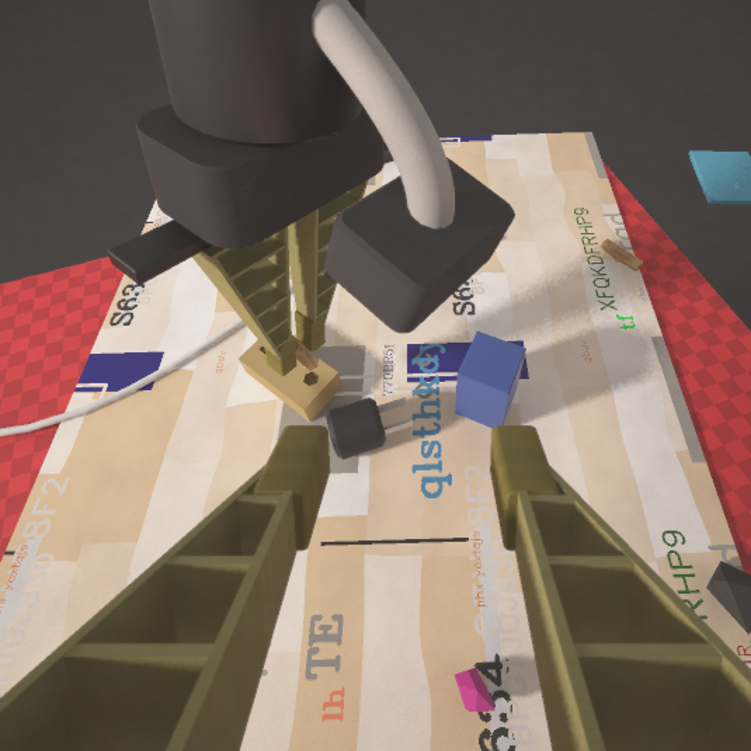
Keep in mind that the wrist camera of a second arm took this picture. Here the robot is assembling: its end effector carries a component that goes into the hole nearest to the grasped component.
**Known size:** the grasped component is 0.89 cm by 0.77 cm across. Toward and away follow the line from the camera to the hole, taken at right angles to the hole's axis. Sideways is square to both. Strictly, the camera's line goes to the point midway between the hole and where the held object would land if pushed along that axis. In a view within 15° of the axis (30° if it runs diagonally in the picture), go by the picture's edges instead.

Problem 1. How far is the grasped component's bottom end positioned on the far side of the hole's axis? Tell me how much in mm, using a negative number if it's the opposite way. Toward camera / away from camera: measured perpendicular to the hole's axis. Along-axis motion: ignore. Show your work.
Tip at (311, 363), hole at (311, 378)
Gap along the axis ≈ 13.6 mm
Pushed straight in, it lands at (316, 374)
Its miss has a component of 1.3 px to the far side
Scale that way ≈ 1.55 px/mm
Offset = 1.3 / 1.55 = 0.8 mm
Answer: +0.8

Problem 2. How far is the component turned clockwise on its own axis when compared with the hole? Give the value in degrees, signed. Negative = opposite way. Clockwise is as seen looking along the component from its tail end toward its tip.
0

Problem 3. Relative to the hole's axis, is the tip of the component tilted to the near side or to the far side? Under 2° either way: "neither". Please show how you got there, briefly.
Tip at (311, 363)
20 mm back along its center line: (298, 350)
If it were straight, that would be at (304, 344)
The difference has a component of 3.3 px to the near side
At about 1.63 px/mm, that's 3.3 / 1.63 = 2.0 mm
Its tail end leans asin(2.0 / 20) = 6° that way, so its tip points to the far side
Answer: far side

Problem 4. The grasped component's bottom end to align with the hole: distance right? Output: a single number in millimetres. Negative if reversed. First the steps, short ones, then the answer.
Tip at (311, 363), hole at (311, 378)
Gap along the axis ≈ 13.6 mm
Pushed straight in, it lands at (316, 374)
Its miss has a component of 6.0 px right
Scale that way ≈ 1.85 px/mm
Offset = 6.0 / 1.85 = 3.2 mm
Answer: -3.2

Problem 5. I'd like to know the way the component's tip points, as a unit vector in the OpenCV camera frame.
[0.15, 0.48, 0.87]

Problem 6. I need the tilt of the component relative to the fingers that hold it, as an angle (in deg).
24°

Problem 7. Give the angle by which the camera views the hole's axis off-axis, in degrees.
30°

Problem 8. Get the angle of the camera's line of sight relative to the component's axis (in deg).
27°
